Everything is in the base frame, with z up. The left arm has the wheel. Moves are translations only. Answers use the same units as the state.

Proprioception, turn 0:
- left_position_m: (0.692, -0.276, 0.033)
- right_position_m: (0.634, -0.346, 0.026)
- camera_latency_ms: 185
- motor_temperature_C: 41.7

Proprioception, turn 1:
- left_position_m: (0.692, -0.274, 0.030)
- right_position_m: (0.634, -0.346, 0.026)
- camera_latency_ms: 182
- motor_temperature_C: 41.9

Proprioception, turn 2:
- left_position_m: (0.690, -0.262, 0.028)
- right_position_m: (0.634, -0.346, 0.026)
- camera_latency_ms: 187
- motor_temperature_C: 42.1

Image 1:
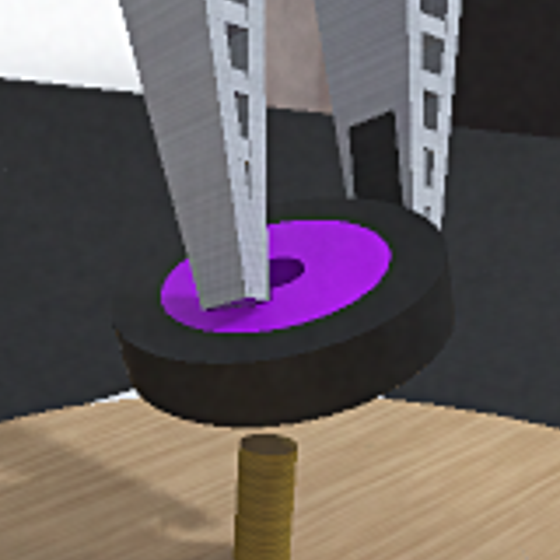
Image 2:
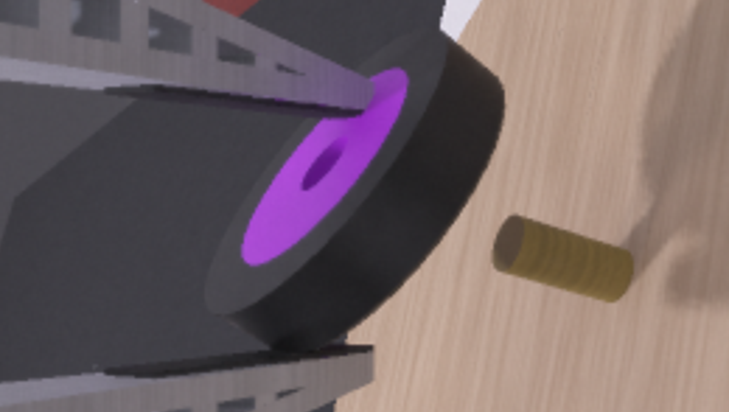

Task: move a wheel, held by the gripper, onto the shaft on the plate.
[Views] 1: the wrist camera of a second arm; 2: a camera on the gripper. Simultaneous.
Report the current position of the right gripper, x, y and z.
(0.634, -0.346, 0.026)
